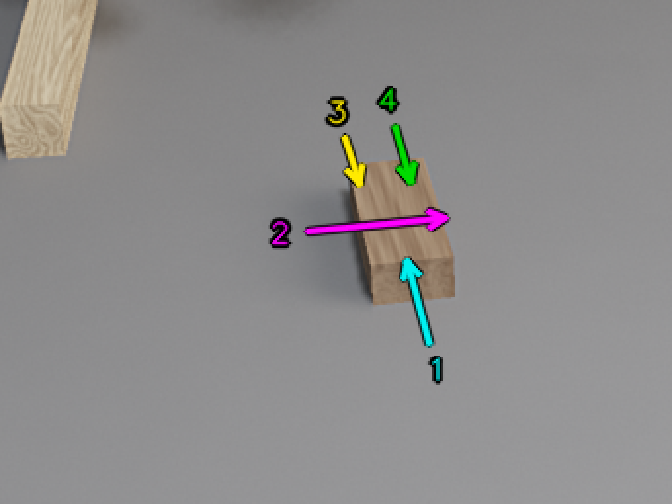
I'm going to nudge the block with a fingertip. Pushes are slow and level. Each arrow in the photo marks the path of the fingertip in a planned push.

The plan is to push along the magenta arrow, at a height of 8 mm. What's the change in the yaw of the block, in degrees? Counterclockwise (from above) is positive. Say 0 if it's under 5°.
-36
